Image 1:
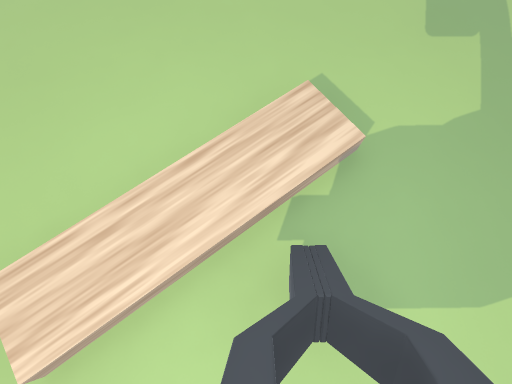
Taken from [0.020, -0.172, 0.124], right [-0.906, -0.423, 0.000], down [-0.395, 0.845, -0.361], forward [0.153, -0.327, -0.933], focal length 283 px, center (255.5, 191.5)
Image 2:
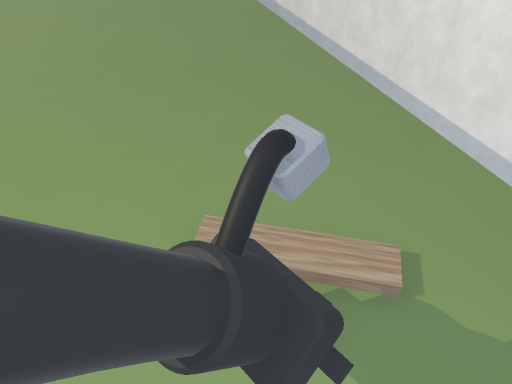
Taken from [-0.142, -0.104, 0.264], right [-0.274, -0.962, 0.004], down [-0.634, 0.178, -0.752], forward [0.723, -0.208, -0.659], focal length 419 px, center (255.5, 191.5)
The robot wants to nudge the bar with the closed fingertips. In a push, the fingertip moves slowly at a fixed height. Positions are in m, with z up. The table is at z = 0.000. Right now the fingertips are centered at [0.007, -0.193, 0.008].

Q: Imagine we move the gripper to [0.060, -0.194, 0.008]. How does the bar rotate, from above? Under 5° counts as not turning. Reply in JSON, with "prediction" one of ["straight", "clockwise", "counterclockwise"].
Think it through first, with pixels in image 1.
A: The push goes from [307, 266] to [195, 210].
In image 1, it goes mostly left.
The center of mass is at [194, 207].
The push's line passes through the center of mass.
Pushing left, through the center of mass, slides it with almost no turn.
Answer: {"prediction": "straight"}
